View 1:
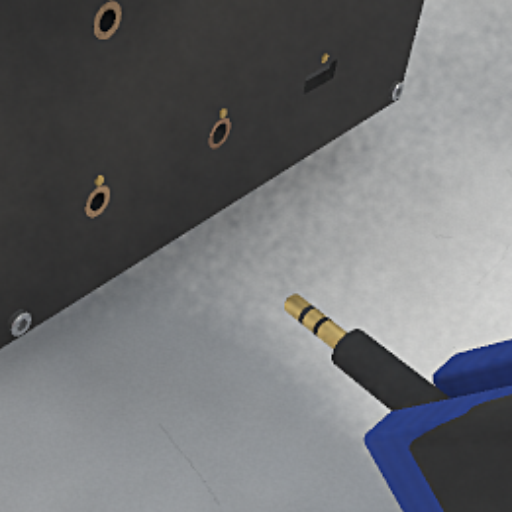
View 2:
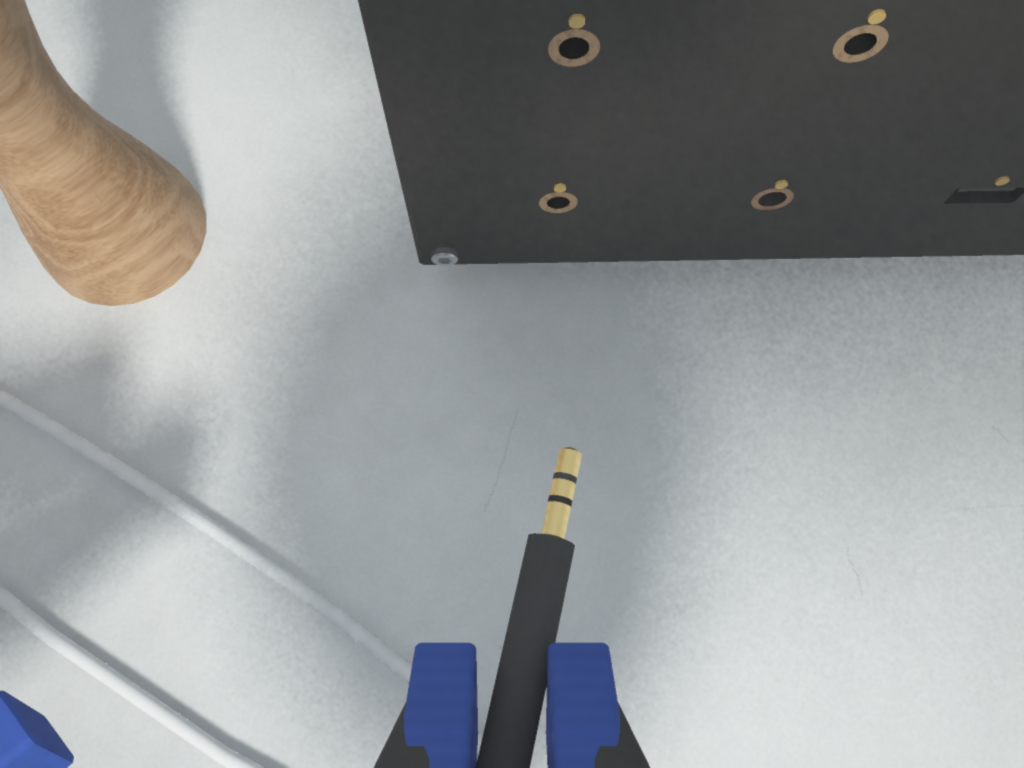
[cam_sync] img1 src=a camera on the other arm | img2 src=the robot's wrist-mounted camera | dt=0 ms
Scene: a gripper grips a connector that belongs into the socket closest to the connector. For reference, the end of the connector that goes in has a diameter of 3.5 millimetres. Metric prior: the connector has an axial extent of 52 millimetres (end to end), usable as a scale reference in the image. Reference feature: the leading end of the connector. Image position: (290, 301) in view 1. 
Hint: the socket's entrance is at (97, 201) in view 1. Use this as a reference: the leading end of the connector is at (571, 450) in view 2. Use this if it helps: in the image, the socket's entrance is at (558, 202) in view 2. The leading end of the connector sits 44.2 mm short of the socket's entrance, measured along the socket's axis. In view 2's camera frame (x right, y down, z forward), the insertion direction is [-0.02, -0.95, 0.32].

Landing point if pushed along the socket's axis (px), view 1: (98, 188)
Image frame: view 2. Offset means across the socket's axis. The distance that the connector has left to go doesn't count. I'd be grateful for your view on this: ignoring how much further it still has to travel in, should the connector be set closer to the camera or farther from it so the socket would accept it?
farther
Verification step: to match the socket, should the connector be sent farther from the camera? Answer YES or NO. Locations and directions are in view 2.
YES
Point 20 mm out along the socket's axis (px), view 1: (177, 249)
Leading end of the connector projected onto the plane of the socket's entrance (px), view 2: (559, 193)
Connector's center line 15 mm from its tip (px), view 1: (352, 351)
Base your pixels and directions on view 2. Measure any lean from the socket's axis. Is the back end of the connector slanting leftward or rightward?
It slants leftward.
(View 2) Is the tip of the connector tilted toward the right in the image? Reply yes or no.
yes
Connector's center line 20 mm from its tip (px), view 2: (542, 582)
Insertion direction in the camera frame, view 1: [-0.72, -0.47, 0.52]
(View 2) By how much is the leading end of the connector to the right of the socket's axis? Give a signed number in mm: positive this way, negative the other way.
0
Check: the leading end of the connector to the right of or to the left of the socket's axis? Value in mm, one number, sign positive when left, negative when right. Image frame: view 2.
0
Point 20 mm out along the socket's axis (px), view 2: (562, 309)
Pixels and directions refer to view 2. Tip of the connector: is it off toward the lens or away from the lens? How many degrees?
Away from the lens, 5°
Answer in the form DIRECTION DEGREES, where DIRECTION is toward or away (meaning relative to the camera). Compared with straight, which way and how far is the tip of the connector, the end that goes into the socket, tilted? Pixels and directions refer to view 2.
away 5
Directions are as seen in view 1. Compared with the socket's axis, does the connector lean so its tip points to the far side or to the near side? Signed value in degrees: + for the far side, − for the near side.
+13
